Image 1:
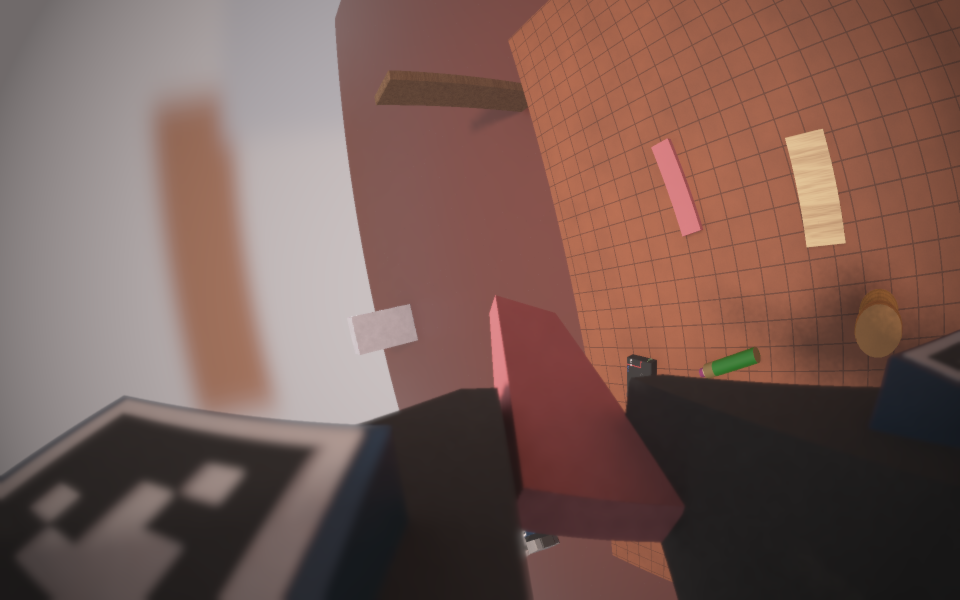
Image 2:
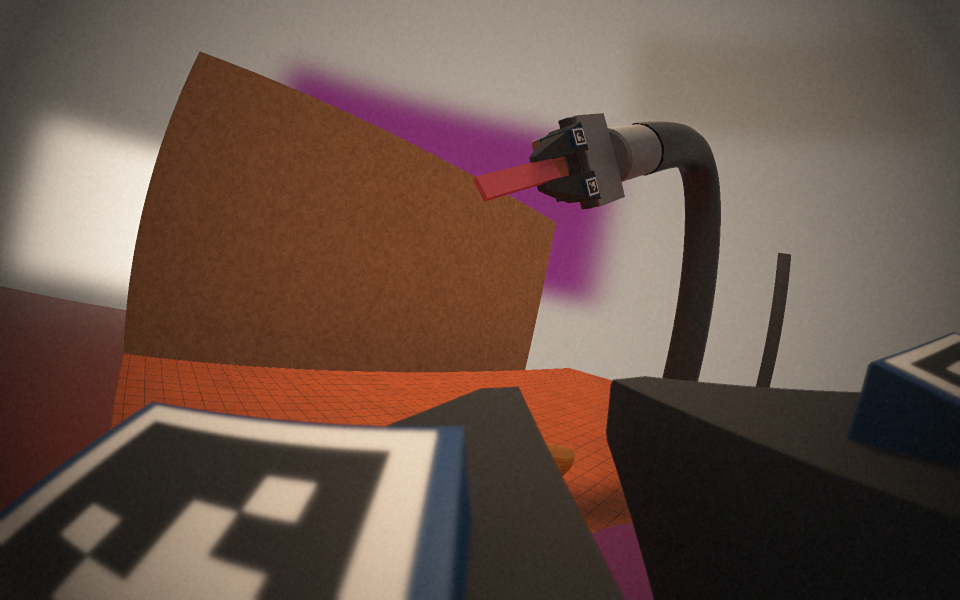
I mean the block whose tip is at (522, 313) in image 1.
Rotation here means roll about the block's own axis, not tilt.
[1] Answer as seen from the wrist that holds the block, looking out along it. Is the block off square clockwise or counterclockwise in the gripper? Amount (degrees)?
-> clockwise, 19.2°
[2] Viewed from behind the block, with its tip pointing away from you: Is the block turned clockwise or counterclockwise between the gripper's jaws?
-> clockwise
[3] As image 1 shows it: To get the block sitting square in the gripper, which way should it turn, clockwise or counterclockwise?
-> counterclockwise
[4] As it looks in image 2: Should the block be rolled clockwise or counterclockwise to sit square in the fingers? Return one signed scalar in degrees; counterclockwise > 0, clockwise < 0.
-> -19.2
